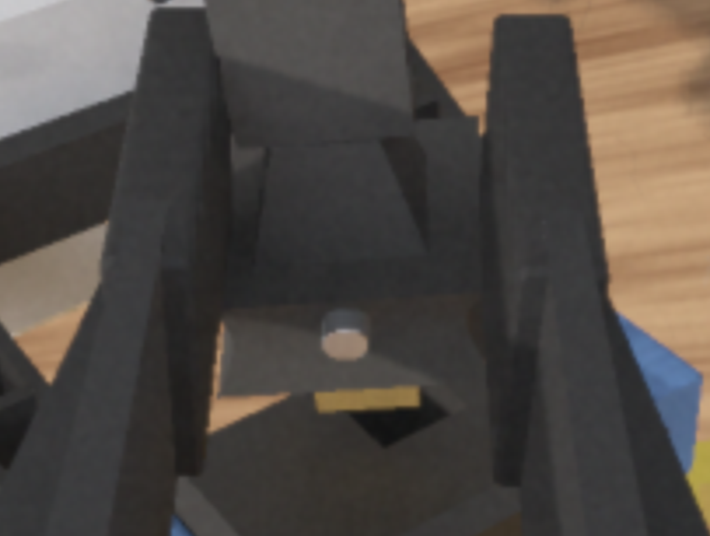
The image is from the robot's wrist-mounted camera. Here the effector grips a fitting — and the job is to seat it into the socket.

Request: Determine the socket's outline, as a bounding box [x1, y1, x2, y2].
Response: [324, 353, 469, 448]
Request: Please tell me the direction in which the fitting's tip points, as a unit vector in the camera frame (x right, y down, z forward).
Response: [0.15, 0.69, 0.71]
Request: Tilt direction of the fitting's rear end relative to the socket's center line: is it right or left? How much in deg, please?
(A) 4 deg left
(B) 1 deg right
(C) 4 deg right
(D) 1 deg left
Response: A
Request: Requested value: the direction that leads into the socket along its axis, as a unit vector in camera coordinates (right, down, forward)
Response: [0.07, 0.81, 0.58]
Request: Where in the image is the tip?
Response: x=369, y=372
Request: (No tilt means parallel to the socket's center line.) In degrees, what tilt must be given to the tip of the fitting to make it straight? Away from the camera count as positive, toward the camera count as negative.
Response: -10°
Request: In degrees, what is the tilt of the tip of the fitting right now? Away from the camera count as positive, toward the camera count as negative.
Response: +10°
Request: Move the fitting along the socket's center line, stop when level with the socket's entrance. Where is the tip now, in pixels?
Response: x=371, y=411
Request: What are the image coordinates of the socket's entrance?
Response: x=396, y=399
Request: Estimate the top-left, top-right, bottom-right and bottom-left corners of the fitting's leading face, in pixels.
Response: x=323, y=339, x=415, y=333, x=416, y=405, x=321, y=411
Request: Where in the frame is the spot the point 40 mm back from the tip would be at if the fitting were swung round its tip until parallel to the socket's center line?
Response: x=350, y=2
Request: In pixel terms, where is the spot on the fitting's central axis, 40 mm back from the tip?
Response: x=315, y=51
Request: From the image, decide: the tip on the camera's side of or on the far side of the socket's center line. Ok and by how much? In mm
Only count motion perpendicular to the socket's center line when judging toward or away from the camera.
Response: camera's side, 1.7 mm
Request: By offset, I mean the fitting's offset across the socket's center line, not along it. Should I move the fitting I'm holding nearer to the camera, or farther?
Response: I should move it farther.
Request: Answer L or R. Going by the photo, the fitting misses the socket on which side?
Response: L
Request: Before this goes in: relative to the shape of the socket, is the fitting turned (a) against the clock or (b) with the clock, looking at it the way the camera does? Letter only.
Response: b
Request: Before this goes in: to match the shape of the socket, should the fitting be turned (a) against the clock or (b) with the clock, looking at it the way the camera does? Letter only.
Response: a
